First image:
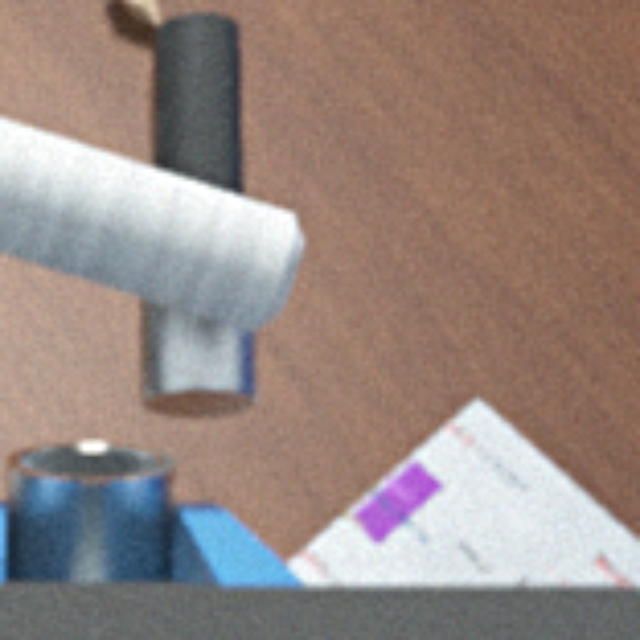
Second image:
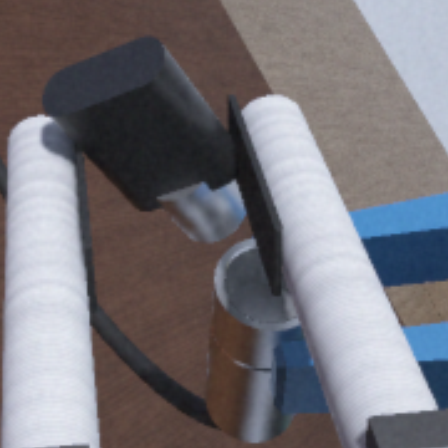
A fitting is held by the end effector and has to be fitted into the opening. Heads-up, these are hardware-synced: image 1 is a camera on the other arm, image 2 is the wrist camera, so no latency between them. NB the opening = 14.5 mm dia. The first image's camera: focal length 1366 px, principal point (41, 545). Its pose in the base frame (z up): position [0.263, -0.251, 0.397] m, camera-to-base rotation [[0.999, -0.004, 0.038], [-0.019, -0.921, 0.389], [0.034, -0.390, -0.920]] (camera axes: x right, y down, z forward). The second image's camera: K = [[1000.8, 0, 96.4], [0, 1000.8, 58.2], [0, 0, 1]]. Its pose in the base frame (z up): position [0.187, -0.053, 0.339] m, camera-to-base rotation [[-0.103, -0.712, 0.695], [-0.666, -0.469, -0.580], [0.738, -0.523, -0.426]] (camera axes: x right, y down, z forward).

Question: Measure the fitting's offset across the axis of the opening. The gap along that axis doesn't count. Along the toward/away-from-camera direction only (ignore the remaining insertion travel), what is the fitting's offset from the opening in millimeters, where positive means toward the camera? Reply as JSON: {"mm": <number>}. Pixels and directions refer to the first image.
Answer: {"mm": -8.4}
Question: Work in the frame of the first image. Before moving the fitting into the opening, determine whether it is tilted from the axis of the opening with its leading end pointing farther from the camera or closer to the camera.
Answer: Closer
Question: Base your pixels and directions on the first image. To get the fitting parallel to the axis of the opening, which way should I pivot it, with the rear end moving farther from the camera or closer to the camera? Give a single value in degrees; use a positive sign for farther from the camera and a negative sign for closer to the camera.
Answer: -26
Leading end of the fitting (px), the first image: (198, 404)
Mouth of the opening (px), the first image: (90, 460)
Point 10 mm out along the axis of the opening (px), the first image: (92, 365)
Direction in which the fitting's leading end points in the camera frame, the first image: [0.00, 0.99, -0.17]
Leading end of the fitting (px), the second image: (214, 211)
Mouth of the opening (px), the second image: (268, 282)
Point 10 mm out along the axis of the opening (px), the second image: (273, 249)
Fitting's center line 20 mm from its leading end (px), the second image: (163, 149)
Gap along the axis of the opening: 0.46 cm
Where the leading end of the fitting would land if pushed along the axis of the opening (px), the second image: (213, 226)
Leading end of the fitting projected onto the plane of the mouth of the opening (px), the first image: (197, 445)
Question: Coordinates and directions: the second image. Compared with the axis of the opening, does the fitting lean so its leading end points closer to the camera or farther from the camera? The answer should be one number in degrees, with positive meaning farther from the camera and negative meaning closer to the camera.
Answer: 7
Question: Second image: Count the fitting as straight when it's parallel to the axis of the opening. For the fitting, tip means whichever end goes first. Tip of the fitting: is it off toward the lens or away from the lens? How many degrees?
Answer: Away from the lens, 7°
